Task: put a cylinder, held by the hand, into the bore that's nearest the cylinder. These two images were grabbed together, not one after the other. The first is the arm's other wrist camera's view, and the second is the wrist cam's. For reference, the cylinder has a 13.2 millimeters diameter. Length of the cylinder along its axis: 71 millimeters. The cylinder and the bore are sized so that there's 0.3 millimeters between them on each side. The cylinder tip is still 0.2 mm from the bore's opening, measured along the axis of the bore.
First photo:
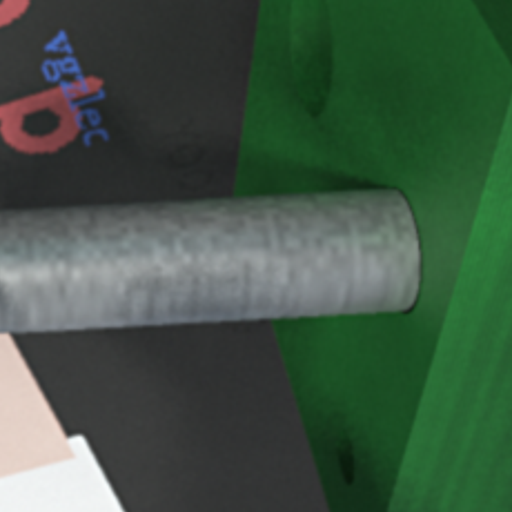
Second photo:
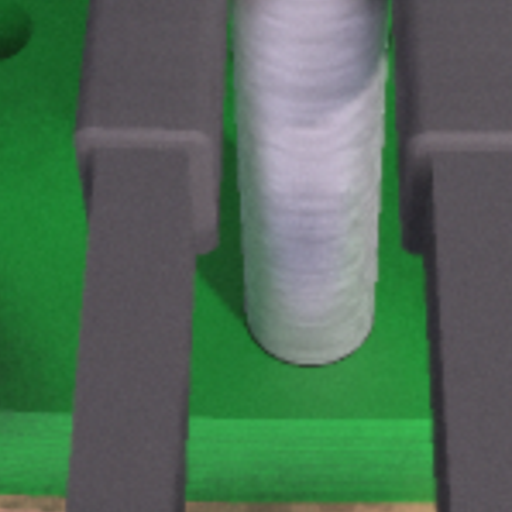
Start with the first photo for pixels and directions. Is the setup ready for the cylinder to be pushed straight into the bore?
Yes. It's lined up and straight, so push it straight in.
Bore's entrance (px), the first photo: (398, 249)
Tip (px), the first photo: (397, 249)
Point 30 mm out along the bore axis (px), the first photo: (123, 264)
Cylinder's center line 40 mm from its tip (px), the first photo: (30, 269)
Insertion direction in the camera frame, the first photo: [1.00, -0.05, 0.03]
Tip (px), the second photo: (310, 310)
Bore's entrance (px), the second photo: (308, 310)
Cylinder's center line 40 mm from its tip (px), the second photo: (309, 74)
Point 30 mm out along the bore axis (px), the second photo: (308, 142)
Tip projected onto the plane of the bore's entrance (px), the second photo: (310, 310)
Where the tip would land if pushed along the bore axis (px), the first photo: (398, 248)
